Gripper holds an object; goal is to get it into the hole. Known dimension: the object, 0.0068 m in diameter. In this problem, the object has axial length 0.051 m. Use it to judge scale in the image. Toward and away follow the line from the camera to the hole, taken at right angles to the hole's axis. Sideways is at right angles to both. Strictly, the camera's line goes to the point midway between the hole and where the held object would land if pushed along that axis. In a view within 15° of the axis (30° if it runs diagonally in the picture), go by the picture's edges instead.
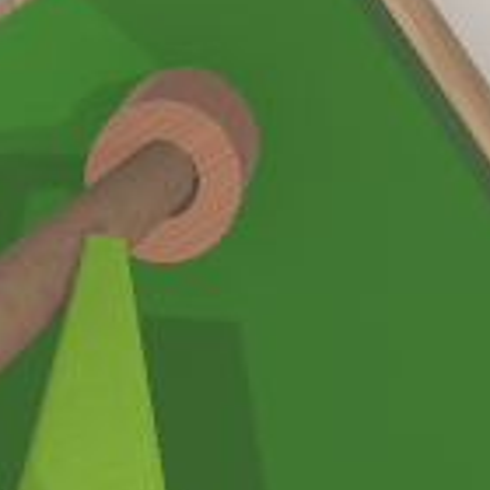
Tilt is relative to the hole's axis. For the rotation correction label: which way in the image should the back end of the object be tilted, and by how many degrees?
Right, 9°
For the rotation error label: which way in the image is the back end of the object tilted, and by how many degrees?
Left, 9°
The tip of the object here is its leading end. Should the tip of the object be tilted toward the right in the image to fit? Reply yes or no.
no
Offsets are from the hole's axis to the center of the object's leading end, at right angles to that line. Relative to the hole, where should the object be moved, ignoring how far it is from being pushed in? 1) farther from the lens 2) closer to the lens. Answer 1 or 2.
1
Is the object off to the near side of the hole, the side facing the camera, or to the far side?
near
